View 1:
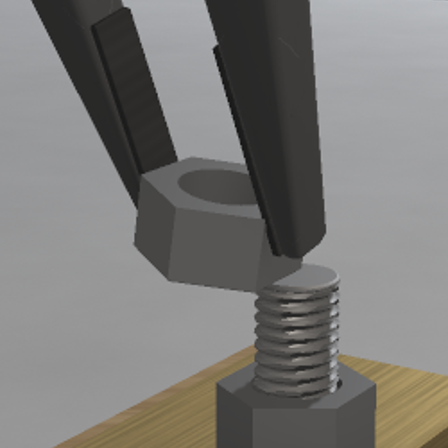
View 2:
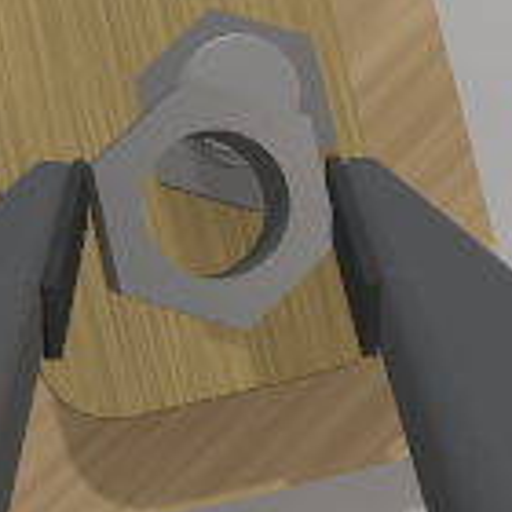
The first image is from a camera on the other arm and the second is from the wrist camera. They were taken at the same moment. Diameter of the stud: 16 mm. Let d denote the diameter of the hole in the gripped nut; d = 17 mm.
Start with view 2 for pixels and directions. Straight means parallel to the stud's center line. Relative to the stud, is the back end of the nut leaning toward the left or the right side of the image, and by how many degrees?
Toward the right side, 10 degrees
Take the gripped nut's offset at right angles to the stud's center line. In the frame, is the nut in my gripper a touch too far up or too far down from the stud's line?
down
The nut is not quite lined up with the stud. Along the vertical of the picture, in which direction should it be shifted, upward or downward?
Upward
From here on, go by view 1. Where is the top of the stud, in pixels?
[297, 274]
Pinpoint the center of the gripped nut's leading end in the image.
[217, 258]
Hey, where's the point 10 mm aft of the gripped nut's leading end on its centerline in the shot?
[224, 206]
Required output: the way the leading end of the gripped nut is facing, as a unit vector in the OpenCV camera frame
[-0.17, 0.92, 0.36]
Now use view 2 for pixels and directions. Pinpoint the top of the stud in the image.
[239, 94]
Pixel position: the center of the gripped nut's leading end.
[196, 207]
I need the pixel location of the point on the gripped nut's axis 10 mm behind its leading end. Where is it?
[211, 205]
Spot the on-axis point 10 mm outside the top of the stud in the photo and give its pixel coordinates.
[242, 86]
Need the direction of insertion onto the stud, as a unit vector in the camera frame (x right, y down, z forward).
[-0.02, 0.21, 0.98]
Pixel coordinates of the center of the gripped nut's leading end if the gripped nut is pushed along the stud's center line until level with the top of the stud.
[196, 208]
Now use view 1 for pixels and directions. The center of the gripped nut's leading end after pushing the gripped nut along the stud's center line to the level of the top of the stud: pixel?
[217, 284]
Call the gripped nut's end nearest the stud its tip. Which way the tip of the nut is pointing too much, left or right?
It points too much to the left.
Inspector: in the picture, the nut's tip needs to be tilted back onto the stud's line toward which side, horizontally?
Right
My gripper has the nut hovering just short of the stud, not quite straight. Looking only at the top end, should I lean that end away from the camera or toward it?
Away from the camera.
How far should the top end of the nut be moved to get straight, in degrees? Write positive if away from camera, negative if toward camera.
+7°
